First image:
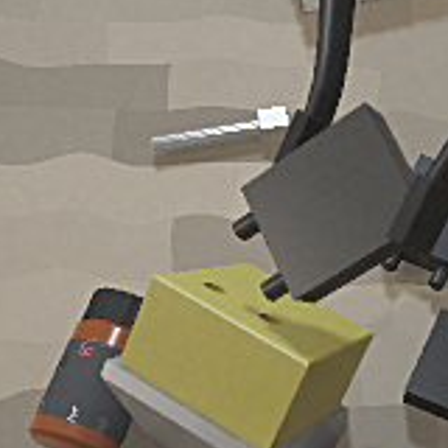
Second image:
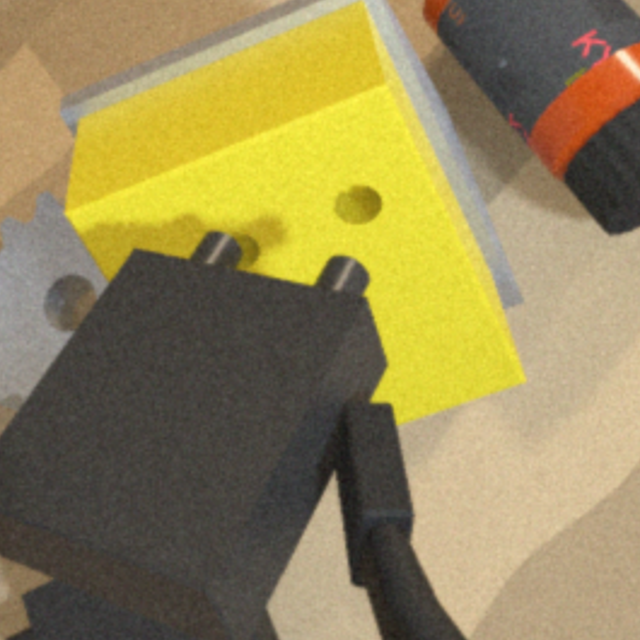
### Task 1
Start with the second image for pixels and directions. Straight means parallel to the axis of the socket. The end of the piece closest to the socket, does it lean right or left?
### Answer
It leans right.
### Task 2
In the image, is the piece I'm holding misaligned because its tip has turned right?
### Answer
Yes
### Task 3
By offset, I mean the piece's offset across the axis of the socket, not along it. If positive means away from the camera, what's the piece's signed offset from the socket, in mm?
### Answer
-5.5 mm
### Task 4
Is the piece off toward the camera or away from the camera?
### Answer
toward the camera
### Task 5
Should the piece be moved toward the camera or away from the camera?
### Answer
away from the camera
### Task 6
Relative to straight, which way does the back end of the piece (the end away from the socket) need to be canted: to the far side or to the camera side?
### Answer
Camera side
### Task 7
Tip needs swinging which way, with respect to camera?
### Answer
Away from the camera.
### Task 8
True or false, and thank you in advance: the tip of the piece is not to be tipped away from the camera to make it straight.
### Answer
False
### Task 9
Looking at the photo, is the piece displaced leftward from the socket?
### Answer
Yes
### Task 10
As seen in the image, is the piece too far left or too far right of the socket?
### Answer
Too far left
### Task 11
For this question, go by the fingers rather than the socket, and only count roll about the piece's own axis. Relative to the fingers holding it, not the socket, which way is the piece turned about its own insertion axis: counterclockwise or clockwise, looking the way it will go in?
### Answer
Counterclockwise
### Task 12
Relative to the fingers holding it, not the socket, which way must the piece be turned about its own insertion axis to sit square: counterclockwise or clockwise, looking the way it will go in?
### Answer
Clockwise
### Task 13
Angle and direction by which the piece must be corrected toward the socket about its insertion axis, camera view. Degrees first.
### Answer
10.9° counterclockwise
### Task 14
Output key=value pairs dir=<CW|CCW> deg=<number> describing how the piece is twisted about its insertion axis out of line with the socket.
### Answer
dir=CW deg=10.9
